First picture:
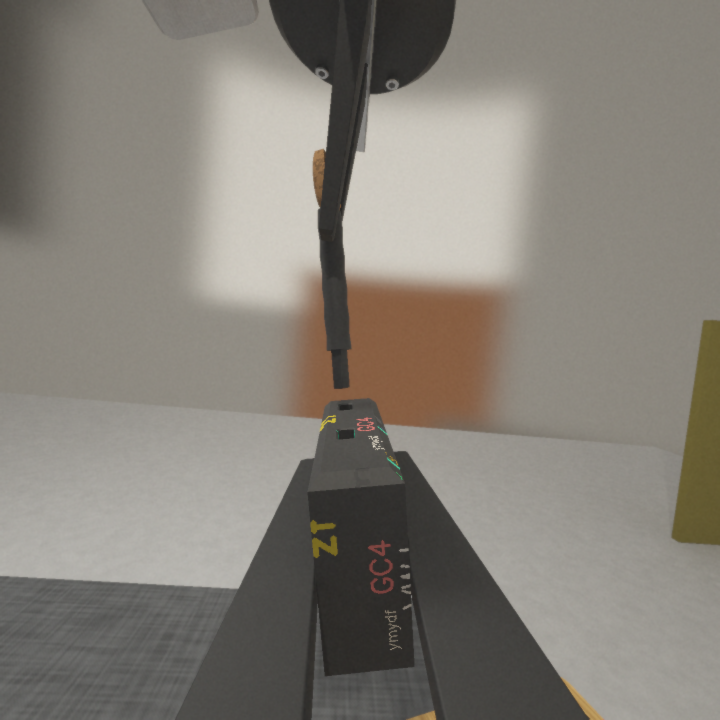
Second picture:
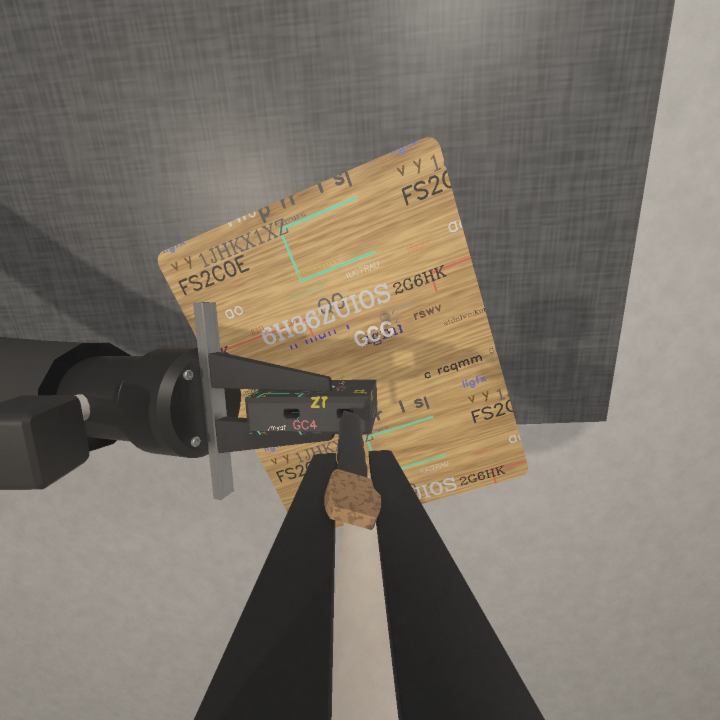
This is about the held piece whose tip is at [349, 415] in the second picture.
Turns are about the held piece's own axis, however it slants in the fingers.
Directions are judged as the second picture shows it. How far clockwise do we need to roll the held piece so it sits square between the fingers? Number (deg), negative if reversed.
-20.3
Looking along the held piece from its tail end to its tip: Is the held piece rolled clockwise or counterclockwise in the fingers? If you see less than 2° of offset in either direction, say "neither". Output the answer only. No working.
Clockwise
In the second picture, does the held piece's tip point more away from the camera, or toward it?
Away
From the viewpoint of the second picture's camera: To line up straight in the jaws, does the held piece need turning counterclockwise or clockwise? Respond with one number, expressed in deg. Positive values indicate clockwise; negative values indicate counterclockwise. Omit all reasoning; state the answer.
-20.3
